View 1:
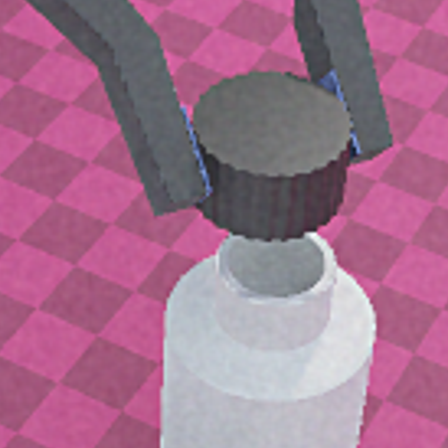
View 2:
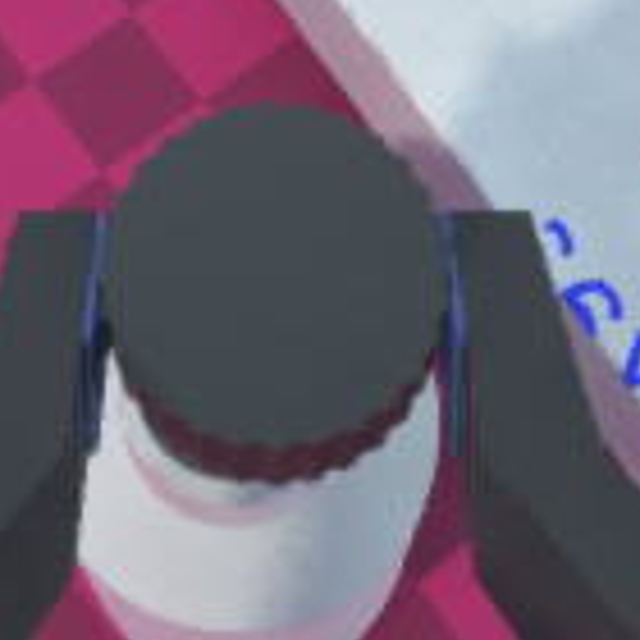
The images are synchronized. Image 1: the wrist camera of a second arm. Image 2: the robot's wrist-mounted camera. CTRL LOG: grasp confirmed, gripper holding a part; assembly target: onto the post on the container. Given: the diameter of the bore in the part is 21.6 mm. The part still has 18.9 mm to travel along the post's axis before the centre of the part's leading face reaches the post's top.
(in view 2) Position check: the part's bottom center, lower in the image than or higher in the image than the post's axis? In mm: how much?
Higher, 0.4 mm
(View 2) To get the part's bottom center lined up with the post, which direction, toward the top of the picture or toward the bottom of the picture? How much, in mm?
Down, 0.4 mm
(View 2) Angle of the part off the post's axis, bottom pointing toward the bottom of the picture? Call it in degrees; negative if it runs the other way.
0.0
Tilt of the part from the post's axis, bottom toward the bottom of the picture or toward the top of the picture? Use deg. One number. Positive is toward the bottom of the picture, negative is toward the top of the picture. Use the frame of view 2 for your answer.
0.0
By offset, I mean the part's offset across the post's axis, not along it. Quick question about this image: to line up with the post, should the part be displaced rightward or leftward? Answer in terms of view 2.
It should be displaced leftward.
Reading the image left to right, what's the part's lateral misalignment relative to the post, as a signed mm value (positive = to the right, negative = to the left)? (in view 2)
+3.4 mm
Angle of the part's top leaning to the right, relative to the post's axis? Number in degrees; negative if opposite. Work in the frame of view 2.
0.0
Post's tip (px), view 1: (276, 261)
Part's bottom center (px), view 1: (266, 186)
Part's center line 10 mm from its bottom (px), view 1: (270, 141)
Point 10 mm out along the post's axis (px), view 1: (280, 219)
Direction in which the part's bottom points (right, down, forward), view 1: [-0.10, 0.71, 0.70]
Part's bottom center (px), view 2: (274, 318)
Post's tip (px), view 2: (234, 380)
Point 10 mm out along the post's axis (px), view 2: (232, 351)
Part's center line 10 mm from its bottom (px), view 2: (274, 283)
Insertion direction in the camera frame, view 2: [0.00, 0.46, 0.89]
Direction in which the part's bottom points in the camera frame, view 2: [0.00, 0.46, 0.89]
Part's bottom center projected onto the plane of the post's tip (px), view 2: (274, 375)
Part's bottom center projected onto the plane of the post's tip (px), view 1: (259, 267)
